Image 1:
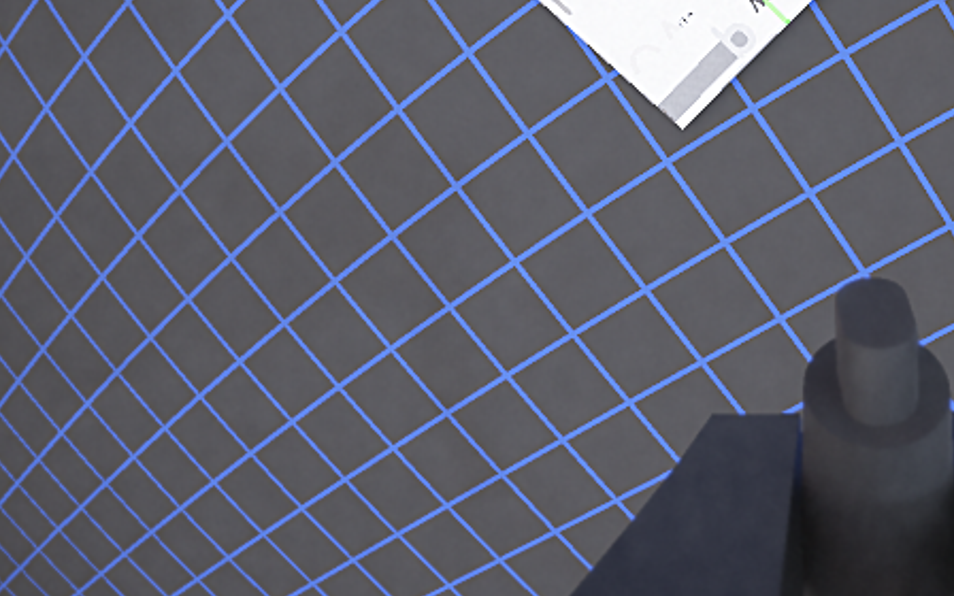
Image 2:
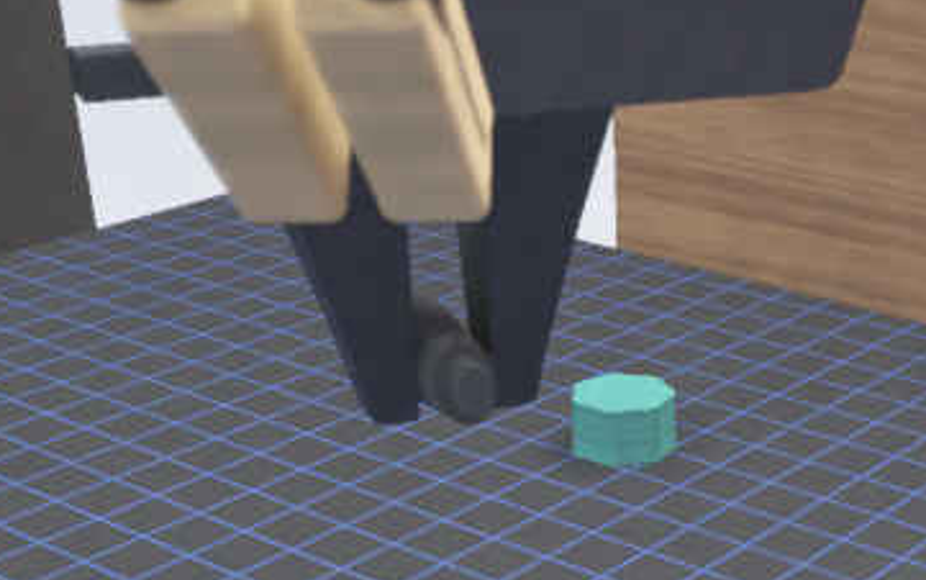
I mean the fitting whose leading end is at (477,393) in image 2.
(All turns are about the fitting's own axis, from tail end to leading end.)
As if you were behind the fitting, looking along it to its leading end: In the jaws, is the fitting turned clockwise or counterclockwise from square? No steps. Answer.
Clockwise

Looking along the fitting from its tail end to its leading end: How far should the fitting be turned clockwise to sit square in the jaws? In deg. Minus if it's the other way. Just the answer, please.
-8

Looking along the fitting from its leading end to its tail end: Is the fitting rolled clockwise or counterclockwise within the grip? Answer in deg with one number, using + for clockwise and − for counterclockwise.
-8
